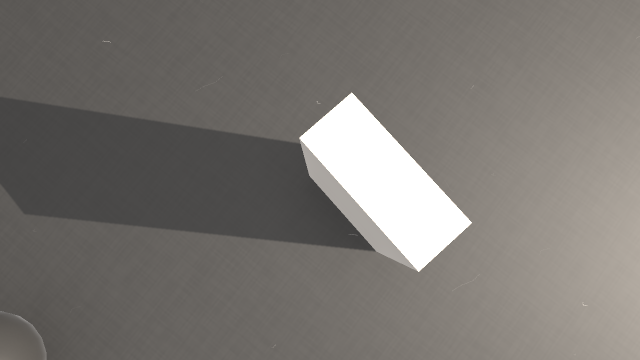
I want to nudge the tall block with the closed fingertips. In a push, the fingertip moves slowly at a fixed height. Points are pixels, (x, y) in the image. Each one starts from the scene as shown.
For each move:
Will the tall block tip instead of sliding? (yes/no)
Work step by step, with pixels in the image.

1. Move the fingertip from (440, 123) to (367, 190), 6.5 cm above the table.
Center of mass: (367, 192)
The push is 6.5 cm up, and the edge of the base is 1.2 cm past the center of mass.
Tipping takes table friction over about 0.2, and most tables have more.
Answer: yes

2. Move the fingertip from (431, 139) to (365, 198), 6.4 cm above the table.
Center of mass: (367, 192)
The push is 6.4 cm up, and the edge of the base is 1.2 cm past the center of mass.
Tipping takes table friction over about 0.2, and most tables have more.
Answer: yes

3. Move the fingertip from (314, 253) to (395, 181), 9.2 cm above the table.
Center of mass: (367, 192)
The push is 9.2 cm up, and the edge of the base is 1.2 cm past the center of mass.
Tipping takes table friction over about 0.1, and most tables have more.
Answer: yes

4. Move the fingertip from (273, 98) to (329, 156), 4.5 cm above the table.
Center of mass: (367, 192)
The push is 4.5 cm up, and the edge of the base is 2.9 cm past the center of mass.
Tipping takes table friction over about 0.6, and most tables have less.
Answer: no

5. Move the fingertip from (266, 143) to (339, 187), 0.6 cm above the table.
Center of mass: (367, 192)
The push is 0.6 cm up, and the edge of the base is 3.1 cm past the center of mass.
Tipping takes table friction over about 5.2, and most tables have less.
Answer: no

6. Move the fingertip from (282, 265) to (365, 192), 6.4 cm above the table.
Center of mass: (367, 192)
The push is 6.4 cm up, and the edge of the base is 1.2 cm past the center of mass.
Tipping takes table friction over about 0.2, and most tables have more.
Answer: yes
